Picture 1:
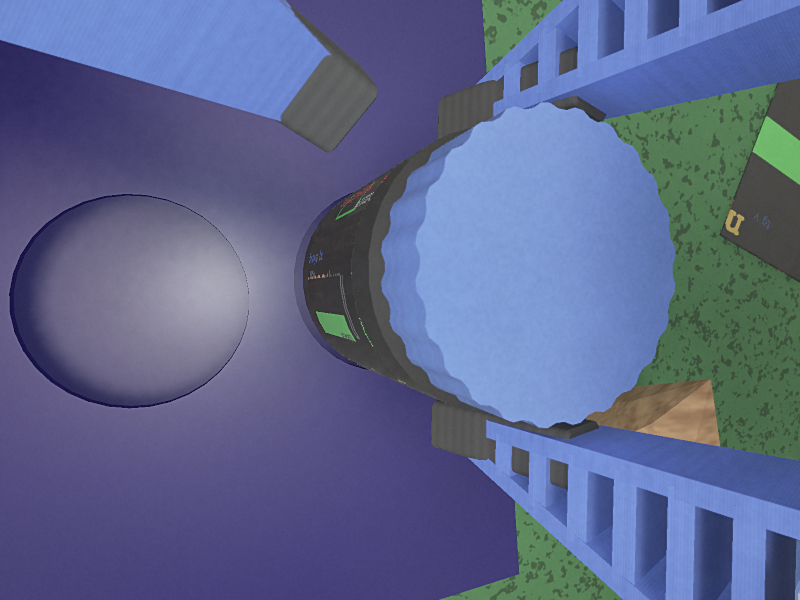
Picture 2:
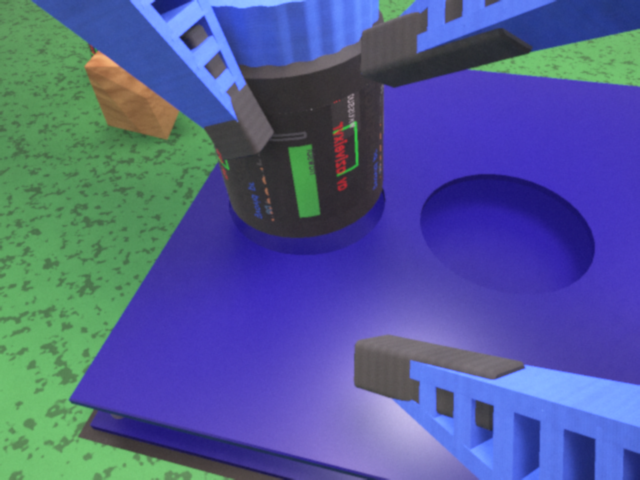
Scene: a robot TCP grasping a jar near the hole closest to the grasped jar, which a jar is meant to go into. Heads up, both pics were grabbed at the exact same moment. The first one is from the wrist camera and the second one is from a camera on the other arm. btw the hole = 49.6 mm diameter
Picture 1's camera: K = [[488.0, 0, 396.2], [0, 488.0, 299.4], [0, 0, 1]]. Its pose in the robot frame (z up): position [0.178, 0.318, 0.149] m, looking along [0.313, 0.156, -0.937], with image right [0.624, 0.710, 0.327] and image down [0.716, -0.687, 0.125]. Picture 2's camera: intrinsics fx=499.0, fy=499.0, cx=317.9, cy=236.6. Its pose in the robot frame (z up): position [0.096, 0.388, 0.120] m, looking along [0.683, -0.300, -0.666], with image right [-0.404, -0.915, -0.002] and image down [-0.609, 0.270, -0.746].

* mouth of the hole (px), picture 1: [386, 279]
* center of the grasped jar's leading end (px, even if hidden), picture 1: [391, 279]
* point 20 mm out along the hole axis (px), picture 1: [412, 279]
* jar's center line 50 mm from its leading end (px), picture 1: [502, 270]
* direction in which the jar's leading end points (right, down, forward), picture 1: [-0.38, -0.01, 0.92]
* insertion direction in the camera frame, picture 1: [-0.32, -0.04, 0.95]
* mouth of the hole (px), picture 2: [307, 196]
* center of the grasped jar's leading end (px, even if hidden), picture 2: [306, 186]
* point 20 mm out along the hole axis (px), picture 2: [304, 145]
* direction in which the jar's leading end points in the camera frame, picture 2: [0.09, 0.68, 0.73]
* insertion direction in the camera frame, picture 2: [0.02, 0.69, 0.72]
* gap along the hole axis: 4.5 mm
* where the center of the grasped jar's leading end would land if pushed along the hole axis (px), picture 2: [306, 197]
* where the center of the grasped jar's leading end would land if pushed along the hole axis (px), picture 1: [386, 279]

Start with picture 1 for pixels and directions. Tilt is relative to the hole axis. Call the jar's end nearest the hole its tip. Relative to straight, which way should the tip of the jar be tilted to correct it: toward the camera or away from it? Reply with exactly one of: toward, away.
away

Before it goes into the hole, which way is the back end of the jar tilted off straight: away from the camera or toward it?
The back end is tilted 4° away from the camera.

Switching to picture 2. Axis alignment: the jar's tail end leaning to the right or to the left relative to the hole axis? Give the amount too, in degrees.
left, 4 degrees
